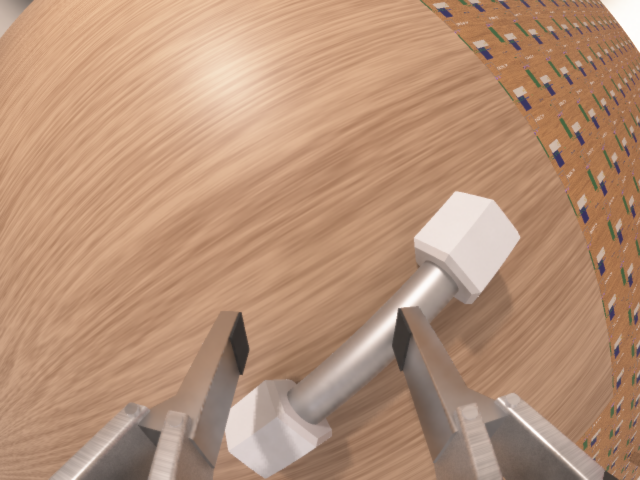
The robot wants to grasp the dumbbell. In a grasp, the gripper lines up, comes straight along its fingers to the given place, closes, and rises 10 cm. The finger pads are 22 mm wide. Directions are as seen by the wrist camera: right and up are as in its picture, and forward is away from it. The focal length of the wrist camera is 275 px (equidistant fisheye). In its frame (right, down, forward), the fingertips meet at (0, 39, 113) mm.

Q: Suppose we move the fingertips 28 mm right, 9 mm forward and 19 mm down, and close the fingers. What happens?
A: A finger hits the dumbbell on the way in.

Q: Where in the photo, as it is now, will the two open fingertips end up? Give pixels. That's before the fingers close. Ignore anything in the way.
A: (310, 364) and (439, 353)

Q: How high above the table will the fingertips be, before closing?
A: 29 mm

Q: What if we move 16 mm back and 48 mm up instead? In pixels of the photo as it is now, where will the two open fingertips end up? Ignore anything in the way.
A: (231, 218) and (409, 214)

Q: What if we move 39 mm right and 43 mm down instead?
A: (334, 414) and (459, 397)

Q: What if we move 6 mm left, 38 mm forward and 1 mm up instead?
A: (252, 307) and (366, 305)
